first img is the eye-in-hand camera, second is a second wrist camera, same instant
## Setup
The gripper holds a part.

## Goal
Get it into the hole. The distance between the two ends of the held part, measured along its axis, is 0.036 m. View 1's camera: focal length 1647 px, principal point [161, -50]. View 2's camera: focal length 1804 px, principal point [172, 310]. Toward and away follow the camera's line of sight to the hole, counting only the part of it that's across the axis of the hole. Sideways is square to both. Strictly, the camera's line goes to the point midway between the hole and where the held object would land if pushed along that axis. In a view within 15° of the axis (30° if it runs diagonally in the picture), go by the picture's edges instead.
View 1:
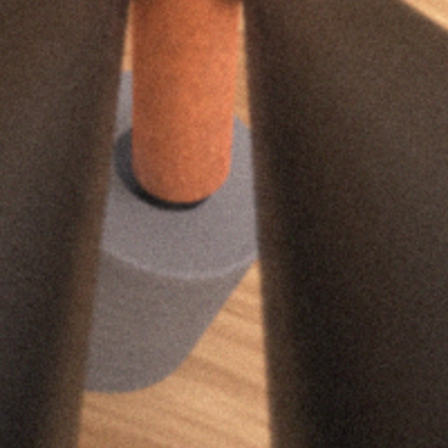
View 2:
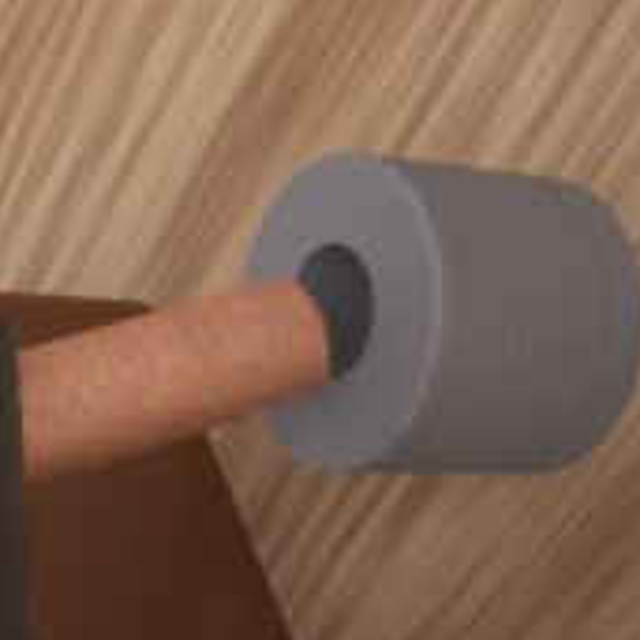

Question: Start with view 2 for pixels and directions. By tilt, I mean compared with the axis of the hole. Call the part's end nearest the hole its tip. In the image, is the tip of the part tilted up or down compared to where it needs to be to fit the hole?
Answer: up

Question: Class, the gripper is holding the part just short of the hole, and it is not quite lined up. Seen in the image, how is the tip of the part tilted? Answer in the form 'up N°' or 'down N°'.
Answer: up 18°

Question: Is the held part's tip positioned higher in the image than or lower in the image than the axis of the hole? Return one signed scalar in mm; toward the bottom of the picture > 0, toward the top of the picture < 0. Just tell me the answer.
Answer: 1.7

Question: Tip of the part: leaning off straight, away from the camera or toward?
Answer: Toward

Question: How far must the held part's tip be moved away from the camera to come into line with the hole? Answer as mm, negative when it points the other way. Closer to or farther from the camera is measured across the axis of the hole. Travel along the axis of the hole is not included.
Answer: 2.9

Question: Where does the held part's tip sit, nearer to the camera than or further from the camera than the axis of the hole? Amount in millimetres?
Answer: 2.9 mm nearer
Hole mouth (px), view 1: [164, 167]
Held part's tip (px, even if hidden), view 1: [181, 167]
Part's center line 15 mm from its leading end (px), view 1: [184, 60]
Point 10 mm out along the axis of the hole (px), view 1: [203, 102]
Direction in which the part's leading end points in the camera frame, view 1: [-0.01, 0.70, 0.71]
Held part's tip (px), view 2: [304, 333]
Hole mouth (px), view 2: [329, 311]
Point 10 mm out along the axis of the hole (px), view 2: [221, 304]
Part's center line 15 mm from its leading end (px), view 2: [120, 390]
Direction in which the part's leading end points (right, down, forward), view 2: [0.88, -0.26, 0.39]
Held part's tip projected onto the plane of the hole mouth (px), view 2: [352, 335]
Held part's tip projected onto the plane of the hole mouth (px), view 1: [163, 195]

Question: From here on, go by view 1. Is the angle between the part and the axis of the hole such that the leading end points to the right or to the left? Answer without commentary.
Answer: Right

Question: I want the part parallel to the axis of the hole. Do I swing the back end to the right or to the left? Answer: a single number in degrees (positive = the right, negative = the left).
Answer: 18

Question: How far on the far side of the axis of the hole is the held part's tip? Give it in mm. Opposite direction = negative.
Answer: -3.1

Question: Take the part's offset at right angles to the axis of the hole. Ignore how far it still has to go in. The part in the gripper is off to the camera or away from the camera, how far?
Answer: To the camera, 3.1 mm.
